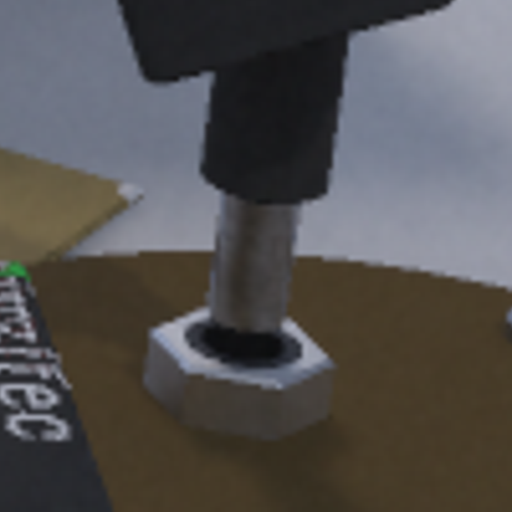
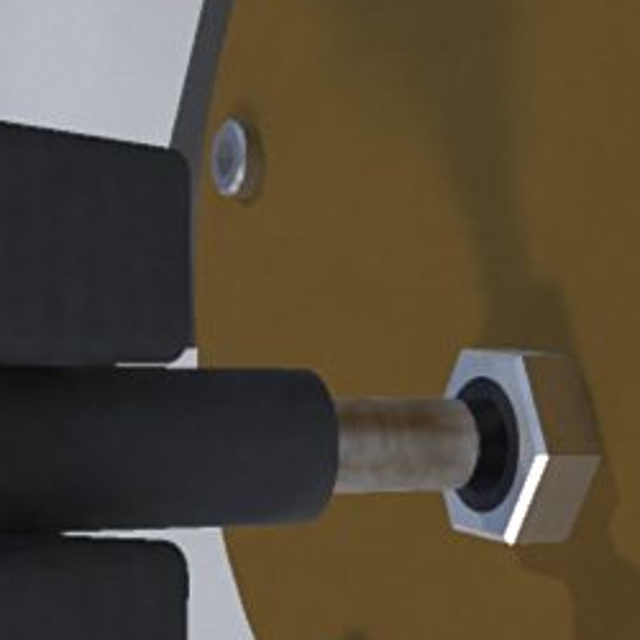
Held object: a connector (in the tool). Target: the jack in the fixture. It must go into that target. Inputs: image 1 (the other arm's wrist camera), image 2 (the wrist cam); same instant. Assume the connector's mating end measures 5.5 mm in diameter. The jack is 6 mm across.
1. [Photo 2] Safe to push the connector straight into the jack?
Yes. It's lined up and straight, so push it straight in.
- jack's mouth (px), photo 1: (243, 342)
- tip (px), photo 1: (244, 325)
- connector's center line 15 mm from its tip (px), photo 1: (271, 124)
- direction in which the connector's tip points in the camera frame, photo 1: [-0.10, 0.96, 0.25]
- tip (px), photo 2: (464, 443)
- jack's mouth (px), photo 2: (481, 444)
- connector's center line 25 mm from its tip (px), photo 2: (67, 449)
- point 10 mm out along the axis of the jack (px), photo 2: (336, 446)
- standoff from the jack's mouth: 1.3 mm
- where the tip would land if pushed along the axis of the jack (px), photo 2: (482, 443)
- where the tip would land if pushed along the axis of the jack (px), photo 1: (241, 343)
